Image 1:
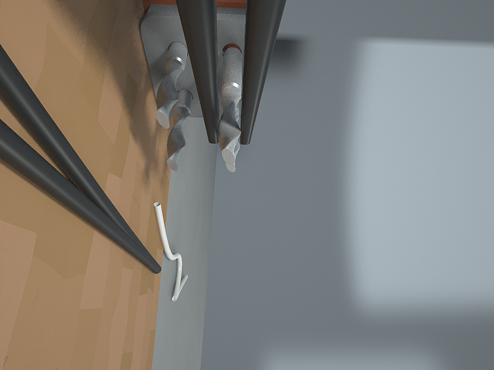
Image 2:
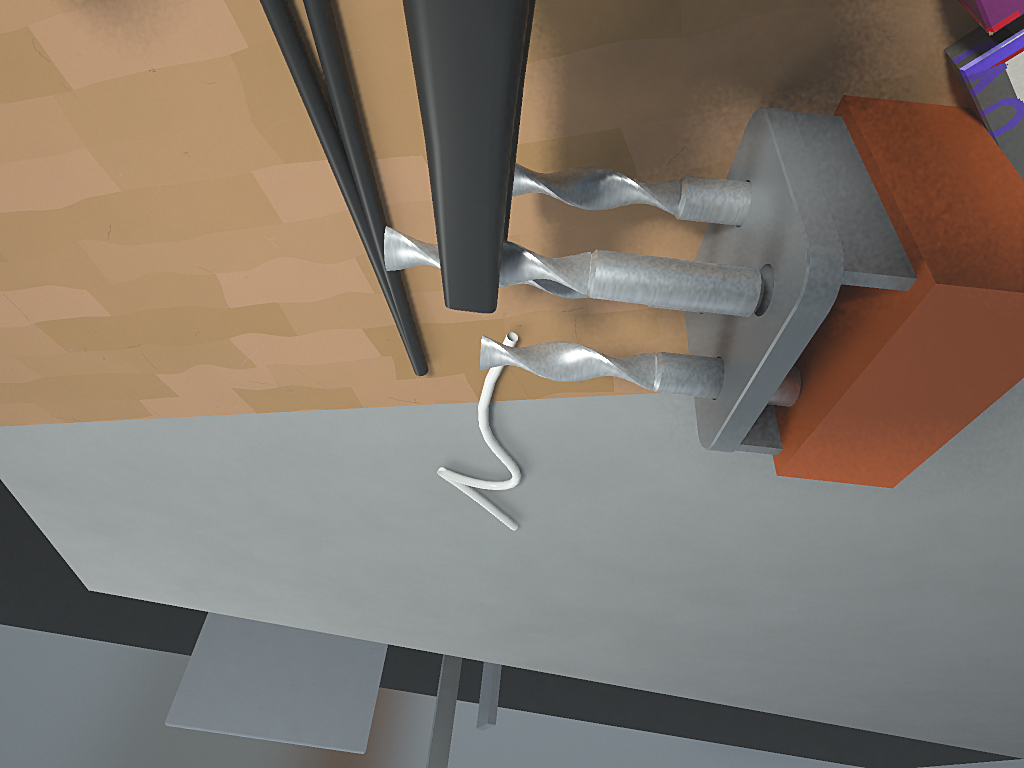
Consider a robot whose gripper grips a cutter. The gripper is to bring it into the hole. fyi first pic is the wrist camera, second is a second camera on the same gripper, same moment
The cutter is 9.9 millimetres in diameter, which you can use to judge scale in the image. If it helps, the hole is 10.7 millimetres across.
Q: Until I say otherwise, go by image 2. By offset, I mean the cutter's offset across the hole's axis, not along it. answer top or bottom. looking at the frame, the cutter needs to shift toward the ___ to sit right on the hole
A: top
